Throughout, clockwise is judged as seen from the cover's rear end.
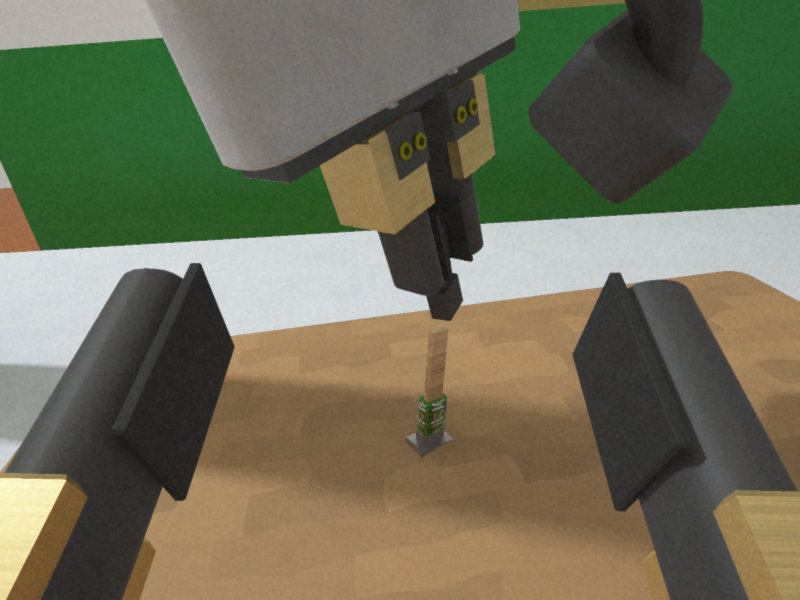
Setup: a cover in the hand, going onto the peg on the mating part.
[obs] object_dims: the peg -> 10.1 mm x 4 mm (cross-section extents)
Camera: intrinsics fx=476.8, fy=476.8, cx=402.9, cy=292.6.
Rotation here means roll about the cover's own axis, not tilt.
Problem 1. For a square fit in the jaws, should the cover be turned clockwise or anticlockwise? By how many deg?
clockwise, 11°
